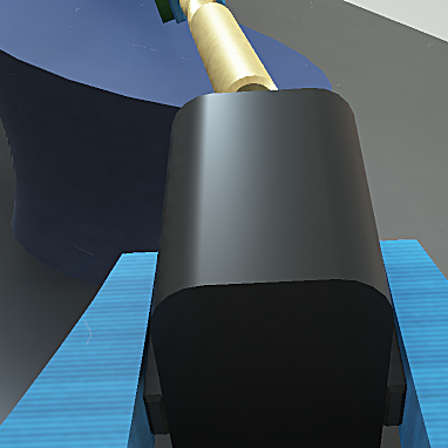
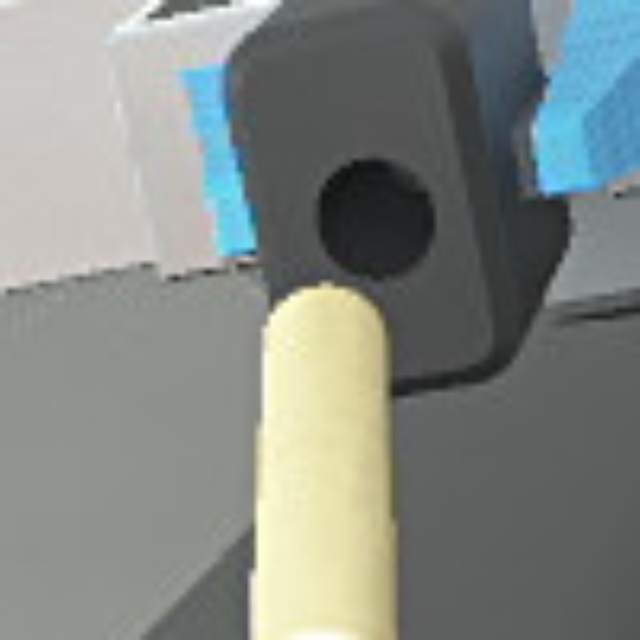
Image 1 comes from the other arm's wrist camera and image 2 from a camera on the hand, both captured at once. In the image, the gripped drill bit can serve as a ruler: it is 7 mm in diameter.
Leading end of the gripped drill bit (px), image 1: x=252, y=107
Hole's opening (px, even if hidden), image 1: x=261, y=202
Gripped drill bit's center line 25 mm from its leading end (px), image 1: x=225, y=51
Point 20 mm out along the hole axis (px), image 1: x=258, y=100
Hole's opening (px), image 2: x=375, y=219
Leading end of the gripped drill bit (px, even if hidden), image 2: x=325, y=338
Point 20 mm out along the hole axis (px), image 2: x=313, y=307
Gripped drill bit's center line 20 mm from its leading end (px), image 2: x=324, y=499
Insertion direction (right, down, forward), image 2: [0.20, -0.49, 0.85]
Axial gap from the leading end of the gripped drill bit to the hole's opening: 21.4 mm
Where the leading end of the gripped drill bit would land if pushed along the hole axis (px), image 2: x=390, y=242
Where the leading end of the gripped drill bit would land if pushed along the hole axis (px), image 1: x=255, y=216

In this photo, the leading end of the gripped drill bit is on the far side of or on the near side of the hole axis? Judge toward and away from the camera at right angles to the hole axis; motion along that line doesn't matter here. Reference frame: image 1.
Far side

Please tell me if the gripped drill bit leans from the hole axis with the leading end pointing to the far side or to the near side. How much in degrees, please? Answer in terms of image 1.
Near side, 10°

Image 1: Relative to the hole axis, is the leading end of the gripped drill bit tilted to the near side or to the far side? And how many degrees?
Near side, 10°
